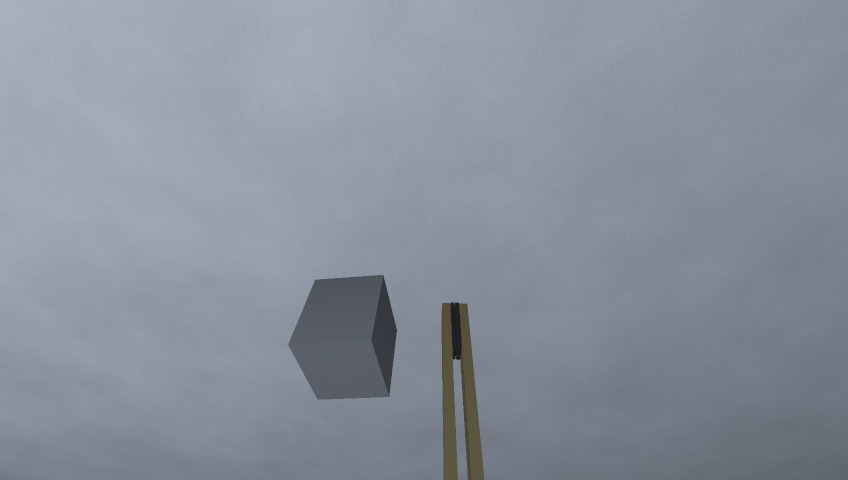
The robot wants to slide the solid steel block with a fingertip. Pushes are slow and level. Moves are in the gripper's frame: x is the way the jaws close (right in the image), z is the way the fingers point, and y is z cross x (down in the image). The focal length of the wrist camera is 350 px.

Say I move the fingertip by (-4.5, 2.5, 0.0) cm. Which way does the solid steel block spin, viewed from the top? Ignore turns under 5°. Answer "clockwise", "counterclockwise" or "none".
clockwise
